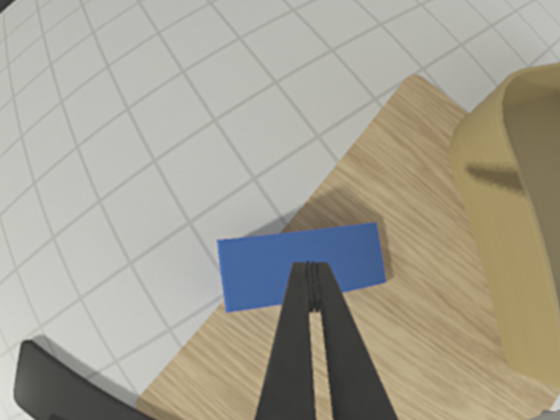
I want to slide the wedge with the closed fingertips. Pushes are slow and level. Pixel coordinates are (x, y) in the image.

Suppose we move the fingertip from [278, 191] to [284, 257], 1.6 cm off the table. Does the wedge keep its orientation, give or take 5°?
Yes
